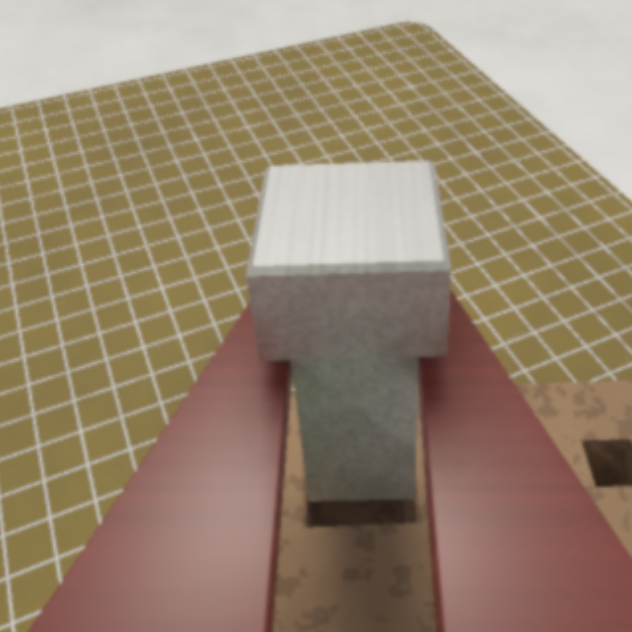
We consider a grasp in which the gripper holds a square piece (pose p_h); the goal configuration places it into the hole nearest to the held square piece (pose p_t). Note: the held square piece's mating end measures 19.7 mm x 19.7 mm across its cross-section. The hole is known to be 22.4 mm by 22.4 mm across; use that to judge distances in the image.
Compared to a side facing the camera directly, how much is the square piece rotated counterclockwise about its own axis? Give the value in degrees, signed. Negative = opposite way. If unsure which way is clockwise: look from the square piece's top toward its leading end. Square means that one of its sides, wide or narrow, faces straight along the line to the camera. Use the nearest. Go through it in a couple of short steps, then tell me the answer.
Across its leading end, its midline runs from (310, 456) to (412, 453)
Square to the camera, that would run from (310, 457) to (412, 452)
So it's rolled about 2° clockwise
Final answer: -2

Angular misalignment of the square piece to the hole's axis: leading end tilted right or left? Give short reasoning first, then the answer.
Leading end at (361, 455)
50 mm back along its center line: (350, 251)
If it were straight, that would be at (363, 272)
The difference has a component of 13.0 px left
At about 6.59 px/mm, that's 13.0 / 6.59 = 2.0 mm
Its top leans asin(2.0 / 50) = 2° that way, so its leading end points right
Final answer: right

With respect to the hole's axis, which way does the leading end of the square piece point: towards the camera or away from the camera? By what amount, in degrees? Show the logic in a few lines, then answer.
Leading end at (361, 455)
50 mm back along its center line: (350, 251)
If it were straight, that would be at (363, 272)
The difference has a component of 21.5 px away from the camera
At about 4.59 px/mm, that's 21.5 / 4.59 = 4.7 mm
Its top leans asin(4.7 / 50) = 5° that way, so its leading end points towards the camera
Final answer: towards, 5 degrees

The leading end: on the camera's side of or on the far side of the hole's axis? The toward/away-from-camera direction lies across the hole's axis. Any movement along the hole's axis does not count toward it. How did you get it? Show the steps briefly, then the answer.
Leading end at (361, 455), hole at (359, 472)
Gap along the axis ≈ 13.8 mm
Pushed straight in, it lands at (361, 491)
Its miss has a component of 18.9 px towards the camera
Scale that way ≈ 4.4 px/mm
Offset = 18.9 / 4.4 = 4.3 mm
Final answer: camera's side
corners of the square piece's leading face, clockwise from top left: (313, 416), (409, 413), (415, 498), (308, 500)
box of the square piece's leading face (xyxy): [308, 413, 415, 500]
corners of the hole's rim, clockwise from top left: (306, 429), (406, 425), (417, 521), (305, 526)
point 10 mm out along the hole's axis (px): (359, 446)
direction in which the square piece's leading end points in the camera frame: [0.04, 0.80, 0.59]
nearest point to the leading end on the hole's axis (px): (359, 435)
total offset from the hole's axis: 4.3 mm
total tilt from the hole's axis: 6 degrees
